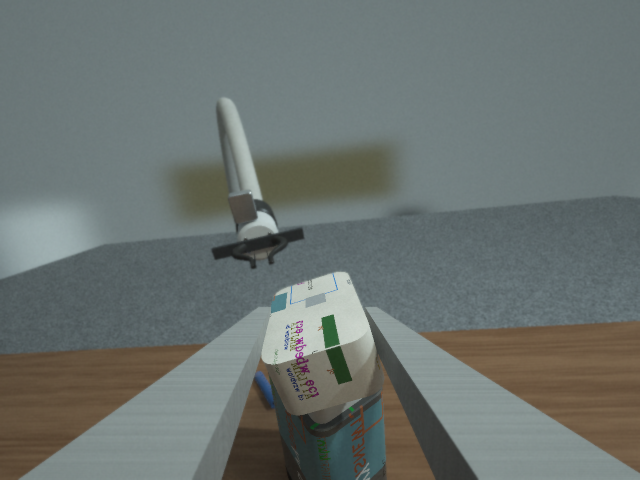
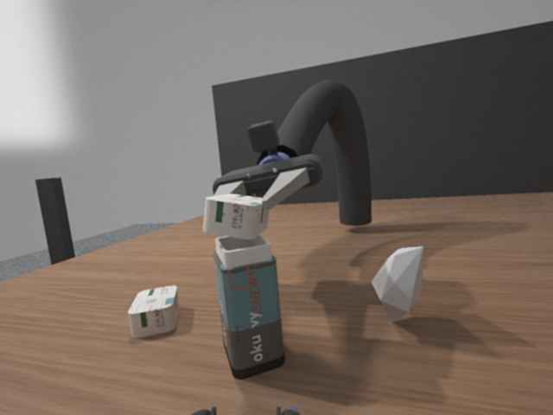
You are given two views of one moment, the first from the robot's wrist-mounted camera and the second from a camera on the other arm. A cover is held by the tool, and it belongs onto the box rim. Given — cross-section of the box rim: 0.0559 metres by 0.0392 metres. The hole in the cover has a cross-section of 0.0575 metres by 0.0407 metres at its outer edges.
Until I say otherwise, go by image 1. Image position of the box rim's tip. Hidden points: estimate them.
(317, 354)
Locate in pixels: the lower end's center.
(328, 352)
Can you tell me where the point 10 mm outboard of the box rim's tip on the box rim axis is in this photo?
(315, 338)
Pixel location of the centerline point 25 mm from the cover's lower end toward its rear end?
(313, 312)
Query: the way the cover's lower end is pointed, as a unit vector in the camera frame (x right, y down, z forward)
[0.31, 0.90, 0.31]
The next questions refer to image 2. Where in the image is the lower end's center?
(237, 229)
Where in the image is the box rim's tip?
(241, 241)
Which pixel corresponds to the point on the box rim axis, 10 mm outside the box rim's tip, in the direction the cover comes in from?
(240, 229)
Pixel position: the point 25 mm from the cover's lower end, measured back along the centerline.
(240, 201)
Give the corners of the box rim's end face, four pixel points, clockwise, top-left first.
(214, 238), (254, 231), (272, 244), (223, 253)
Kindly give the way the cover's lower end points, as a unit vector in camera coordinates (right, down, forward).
[-0.12, 0.98, 0.12]
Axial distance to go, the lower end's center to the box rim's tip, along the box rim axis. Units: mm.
9 mm
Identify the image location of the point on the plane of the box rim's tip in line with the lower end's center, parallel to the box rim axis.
(238, 238)
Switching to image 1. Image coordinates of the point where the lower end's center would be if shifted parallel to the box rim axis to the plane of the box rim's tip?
(329, 366)
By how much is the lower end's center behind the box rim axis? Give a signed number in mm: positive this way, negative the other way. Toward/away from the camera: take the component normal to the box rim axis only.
-10
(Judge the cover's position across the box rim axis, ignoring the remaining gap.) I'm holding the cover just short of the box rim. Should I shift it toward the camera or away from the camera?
I should shift it away from the camera.
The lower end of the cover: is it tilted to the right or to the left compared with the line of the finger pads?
right
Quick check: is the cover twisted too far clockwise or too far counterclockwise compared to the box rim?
clockwise
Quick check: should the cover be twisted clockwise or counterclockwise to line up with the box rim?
counterclockwise
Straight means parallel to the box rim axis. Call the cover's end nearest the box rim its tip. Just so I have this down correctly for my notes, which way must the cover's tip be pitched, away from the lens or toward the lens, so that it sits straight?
Toward
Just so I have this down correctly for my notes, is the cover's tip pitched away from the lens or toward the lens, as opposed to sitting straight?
Away
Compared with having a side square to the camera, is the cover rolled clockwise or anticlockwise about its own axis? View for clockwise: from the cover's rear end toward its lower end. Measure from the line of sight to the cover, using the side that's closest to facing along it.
clockwise
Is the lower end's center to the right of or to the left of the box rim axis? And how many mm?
right, 6 mm
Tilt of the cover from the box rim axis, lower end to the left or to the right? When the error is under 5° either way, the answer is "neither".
right
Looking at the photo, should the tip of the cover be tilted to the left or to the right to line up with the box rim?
To the left.
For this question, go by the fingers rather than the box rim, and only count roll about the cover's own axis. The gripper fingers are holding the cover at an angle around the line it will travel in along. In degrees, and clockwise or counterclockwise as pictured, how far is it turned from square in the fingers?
2 degrees, counterclockwise
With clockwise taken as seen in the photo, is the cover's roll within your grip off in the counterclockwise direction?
Yes
